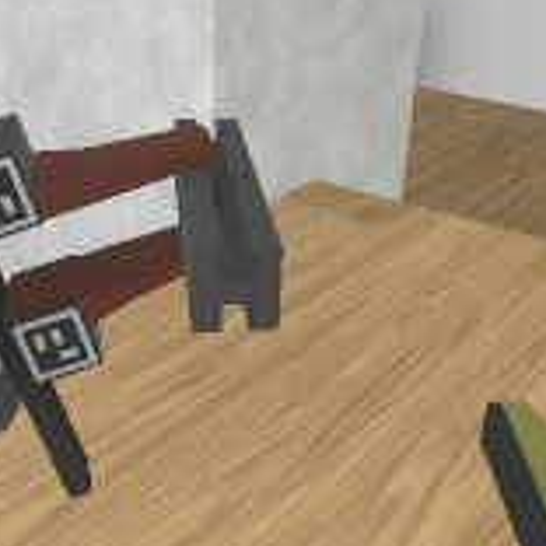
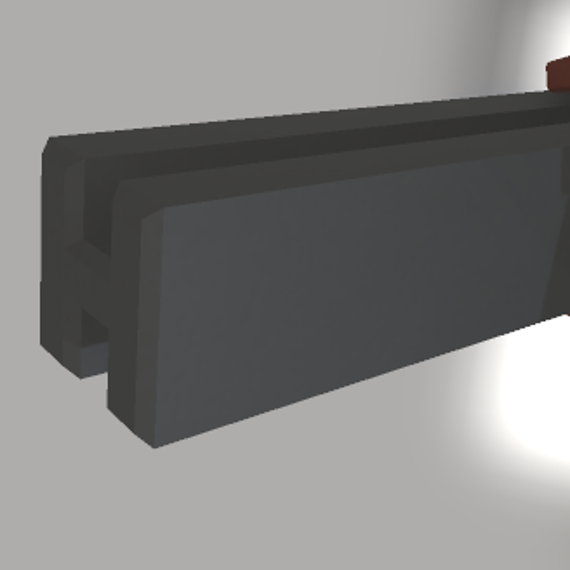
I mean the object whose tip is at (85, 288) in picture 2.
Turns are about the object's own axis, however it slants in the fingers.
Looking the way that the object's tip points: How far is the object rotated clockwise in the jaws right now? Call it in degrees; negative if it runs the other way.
-18

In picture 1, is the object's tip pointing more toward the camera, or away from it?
Toward

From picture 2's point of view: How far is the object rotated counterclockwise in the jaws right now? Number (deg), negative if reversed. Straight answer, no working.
-18
